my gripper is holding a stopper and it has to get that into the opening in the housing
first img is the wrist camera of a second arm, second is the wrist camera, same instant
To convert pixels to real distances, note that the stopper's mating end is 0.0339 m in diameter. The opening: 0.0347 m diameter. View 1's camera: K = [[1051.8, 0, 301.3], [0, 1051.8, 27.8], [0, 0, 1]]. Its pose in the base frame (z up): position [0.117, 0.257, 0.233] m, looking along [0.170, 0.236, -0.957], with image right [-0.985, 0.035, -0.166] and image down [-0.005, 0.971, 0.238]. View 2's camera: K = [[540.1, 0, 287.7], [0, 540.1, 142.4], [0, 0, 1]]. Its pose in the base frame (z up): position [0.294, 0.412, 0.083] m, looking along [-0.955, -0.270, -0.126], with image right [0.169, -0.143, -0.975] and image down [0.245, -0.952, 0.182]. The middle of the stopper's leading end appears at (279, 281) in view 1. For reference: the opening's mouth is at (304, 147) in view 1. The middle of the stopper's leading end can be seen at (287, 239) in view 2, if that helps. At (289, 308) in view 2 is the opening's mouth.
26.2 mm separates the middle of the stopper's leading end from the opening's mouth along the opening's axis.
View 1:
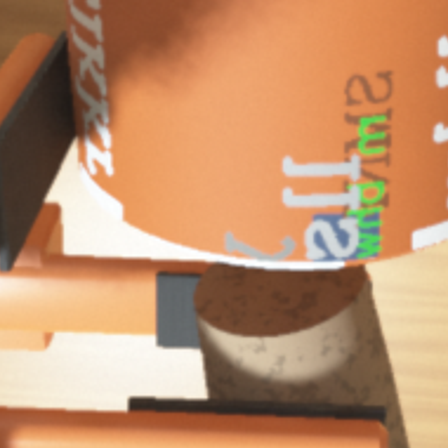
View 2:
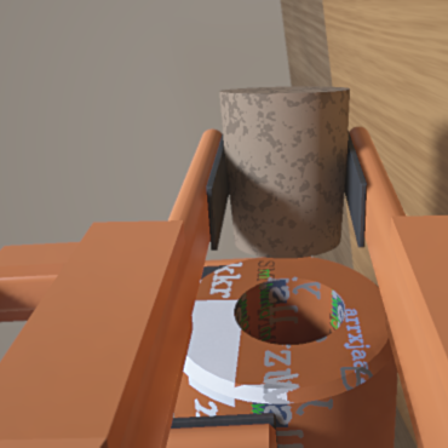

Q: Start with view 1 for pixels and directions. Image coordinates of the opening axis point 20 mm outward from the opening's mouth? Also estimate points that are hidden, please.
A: (304, 250)

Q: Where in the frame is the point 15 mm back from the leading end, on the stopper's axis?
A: (293, 351)

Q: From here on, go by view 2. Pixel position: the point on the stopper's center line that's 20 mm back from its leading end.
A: (286, 171)

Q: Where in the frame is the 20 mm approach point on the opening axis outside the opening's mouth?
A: (288, 251)

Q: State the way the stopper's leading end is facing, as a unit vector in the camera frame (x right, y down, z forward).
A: [0.02, 0.99, 0.15]

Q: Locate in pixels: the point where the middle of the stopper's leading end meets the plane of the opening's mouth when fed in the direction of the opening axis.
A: (289, 316)

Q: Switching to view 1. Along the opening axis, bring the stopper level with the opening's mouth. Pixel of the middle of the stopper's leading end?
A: (278, 147)

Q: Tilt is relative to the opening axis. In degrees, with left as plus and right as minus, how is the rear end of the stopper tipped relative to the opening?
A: -9.3°

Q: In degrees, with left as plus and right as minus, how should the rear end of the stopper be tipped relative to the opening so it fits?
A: +9.3°

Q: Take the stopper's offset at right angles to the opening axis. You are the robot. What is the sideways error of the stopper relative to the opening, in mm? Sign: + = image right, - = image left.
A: -4.3 mm

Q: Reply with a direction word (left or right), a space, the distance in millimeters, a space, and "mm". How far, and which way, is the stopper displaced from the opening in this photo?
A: left 4.3 mm
